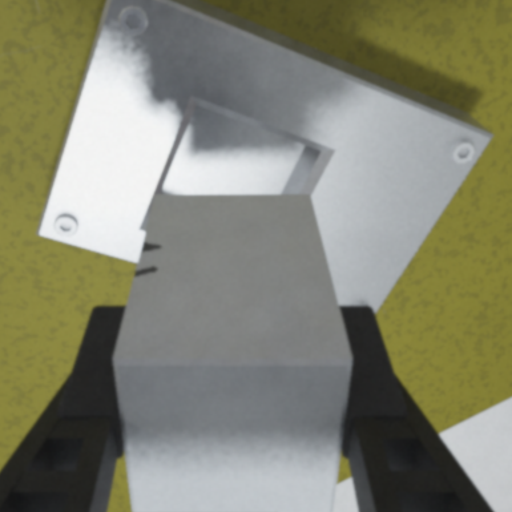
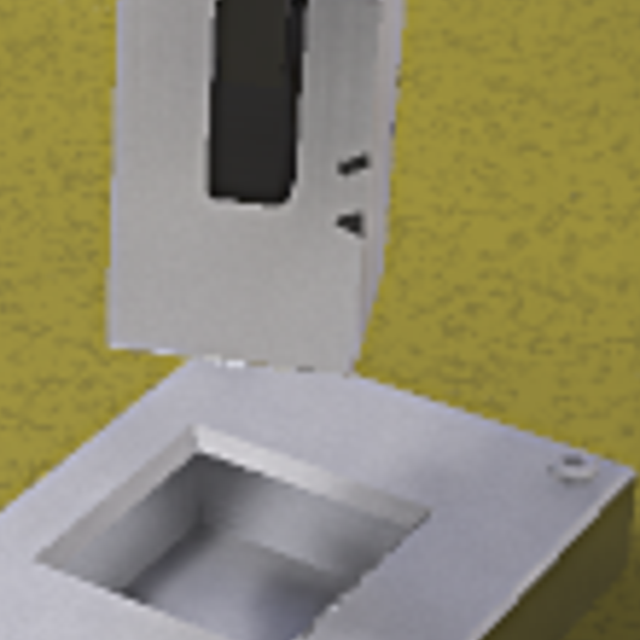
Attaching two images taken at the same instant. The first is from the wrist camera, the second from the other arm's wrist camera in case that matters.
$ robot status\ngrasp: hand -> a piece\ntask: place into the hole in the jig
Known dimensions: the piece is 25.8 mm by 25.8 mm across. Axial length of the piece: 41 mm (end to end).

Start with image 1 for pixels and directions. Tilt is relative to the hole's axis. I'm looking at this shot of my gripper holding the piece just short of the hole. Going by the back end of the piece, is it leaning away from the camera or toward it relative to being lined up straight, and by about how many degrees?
Toward the camera, 3°

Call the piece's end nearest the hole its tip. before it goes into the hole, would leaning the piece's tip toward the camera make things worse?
no

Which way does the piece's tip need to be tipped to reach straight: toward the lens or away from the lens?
Toward the lens, by 3°.

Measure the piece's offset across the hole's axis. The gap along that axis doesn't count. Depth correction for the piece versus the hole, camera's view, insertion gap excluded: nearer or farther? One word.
farther

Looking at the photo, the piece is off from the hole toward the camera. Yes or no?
Yes

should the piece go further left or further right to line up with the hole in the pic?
further right

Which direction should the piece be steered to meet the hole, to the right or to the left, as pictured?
It should be steered to the right.

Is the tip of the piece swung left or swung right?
It's swung right.

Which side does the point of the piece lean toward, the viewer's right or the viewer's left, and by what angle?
The viewer's right, 5°

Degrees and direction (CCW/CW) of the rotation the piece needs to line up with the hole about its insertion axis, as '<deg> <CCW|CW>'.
23 CW
